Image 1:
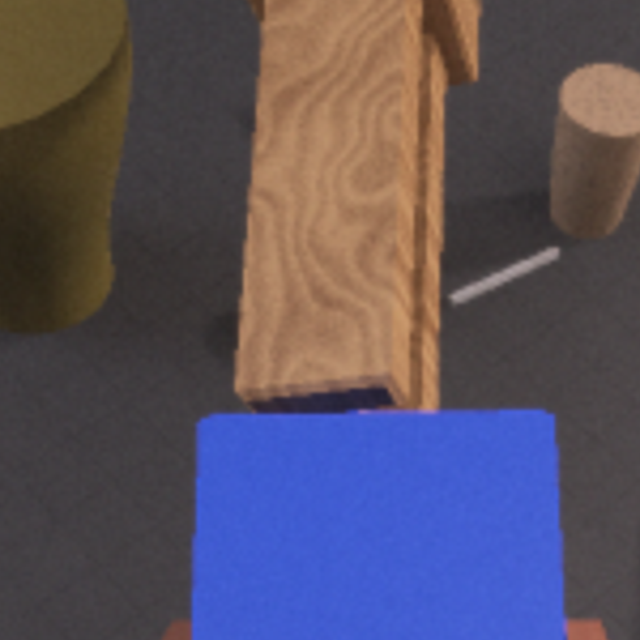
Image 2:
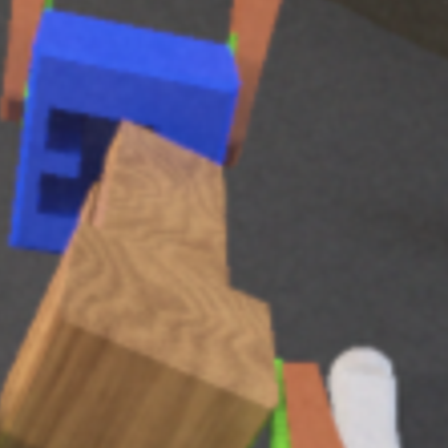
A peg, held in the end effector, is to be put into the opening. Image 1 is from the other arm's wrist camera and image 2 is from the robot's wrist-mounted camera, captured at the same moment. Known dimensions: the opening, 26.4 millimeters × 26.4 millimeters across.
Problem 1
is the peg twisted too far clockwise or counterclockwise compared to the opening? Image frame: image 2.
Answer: clockwise

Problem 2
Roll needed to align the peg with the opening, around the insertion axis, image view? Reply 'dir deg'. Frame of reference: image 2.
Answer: ccw 15

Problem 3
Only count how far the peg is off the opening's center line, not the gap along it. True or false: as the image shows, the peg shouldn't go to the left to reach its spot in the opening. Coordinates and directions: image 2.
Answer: False

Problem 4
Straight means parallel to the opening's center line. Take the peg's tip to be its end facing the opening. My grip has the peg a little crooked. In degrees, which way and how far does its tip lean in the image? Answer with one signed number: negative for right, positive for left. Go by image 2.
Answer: -2°

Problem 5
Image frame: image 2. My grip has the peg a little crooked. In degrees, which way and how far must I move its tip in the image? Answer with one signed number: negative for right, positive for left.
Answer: 2°

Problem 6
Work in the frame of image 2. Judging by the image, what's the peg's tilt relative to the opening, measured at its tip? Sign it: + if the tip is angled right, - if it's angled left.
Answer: 2°

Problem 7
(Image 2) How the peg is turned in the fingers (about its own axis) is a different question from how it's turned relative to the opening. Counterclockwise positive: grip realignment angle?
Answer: +27°
